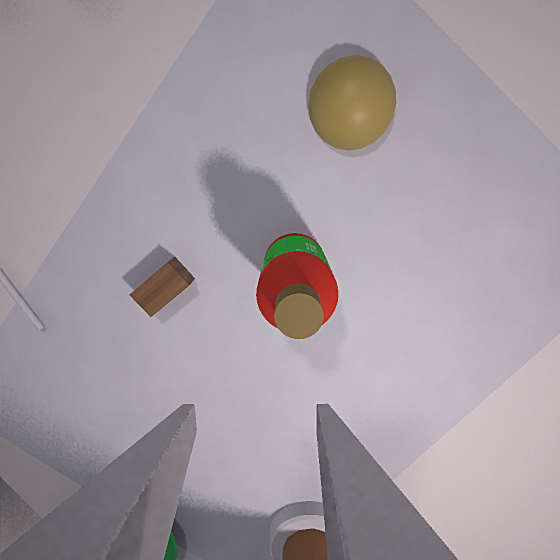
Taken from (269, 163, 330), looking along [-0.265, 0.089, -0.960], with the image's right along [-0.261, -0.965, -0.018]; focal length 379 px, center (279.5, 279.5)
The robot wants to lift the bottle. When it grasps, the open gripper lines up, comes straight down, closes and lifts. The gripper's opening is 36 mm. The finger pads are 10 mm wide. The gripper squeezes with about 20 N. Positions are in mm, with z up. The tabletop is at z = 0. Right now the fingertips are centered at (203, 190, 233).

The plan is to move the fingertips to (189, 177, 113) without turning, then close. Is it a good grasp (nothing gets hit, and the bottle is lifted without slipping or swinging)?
Yes

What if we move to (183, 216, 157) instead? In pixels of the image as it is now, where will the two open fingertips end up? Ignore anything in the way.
(194, 366) and (264, 365)

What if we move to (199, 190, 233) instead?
(199, 428) and (319, 427)

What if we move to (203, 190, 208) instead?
(211, 373) and (311, 373)

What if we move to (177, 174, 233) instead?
(269, 473) and (385, 474)
